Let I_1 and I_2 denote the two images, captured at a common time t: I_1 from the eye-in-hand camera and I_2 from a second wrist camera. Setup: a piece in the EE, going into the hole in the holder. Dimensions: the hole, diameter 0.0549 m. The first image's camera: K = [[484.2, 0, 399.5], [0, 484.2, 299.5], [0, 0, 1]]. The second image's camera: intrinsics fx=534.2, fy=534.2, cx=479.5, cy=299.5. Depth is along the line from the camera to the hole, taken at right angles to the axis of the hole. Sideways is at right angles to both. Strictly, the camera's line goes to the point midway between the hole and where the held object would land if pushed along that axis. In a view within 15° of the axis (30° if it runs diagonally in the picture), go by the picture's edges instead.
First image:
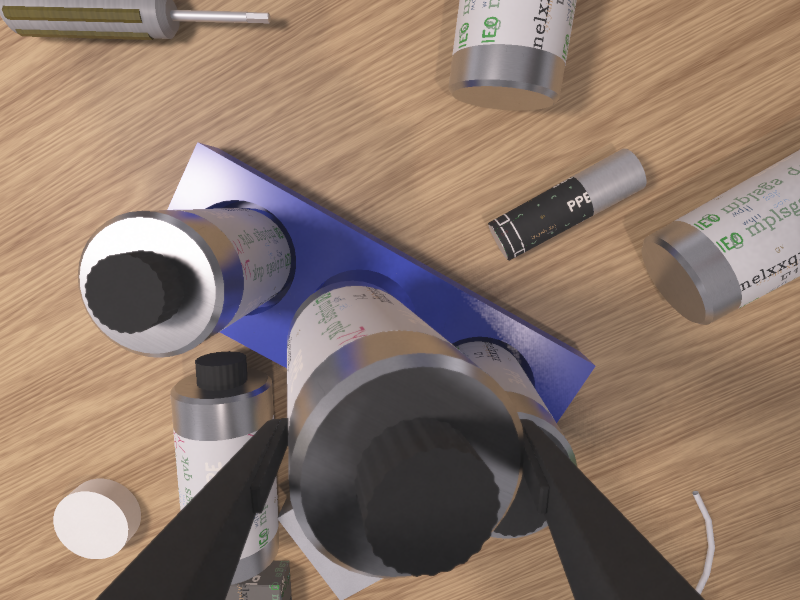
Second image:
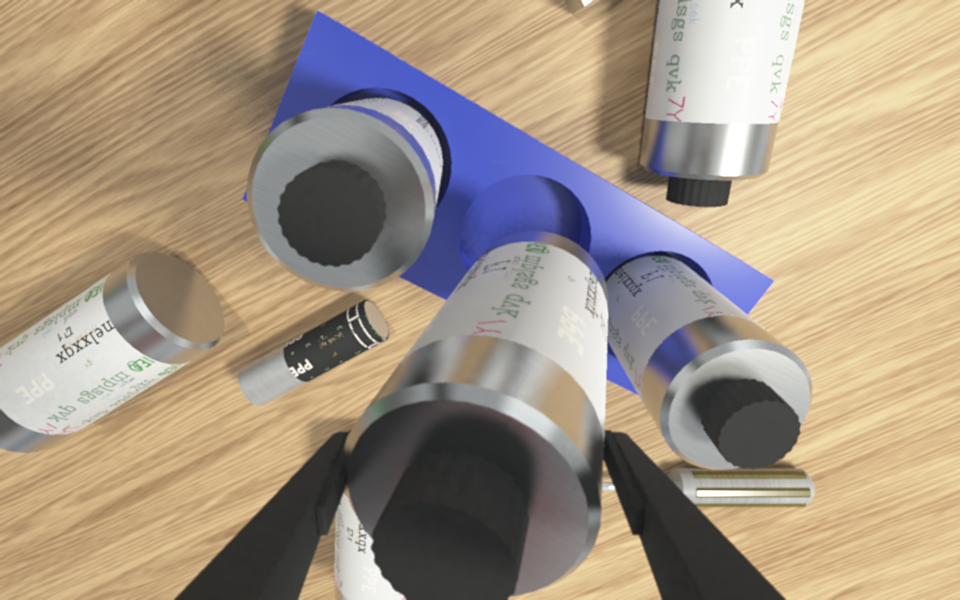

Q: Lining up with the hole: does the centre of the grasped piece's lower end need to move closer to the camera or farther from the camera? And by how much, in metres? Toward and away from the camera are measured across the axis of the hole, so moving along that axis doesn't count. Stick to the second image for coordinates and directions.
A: 0.005 m closer

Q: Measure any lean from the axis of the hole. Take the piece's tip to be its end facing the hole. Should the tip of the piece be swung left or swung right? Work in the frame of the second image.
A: It should be swung left.

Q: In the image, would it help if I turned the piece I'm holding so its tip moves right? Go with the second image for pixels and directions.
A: No
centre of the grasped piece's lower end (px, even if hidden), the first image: (350, 341)
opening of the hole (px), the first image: (360, 326)
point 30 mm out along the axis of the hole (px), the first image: (352, 344)
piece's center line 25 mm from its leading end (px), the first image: (359, 360)
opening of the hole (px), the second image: (525, 241)
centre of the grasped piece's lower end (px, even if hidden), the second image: (536, 297)
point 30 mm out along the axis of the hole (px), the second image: (535, 264)
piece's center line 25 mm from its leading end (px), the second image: (525, 328)
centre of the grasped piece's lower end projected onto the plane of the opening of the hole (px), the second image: (521, 255)
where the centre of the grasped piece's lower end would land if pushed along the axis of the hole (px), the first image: (363, 313)
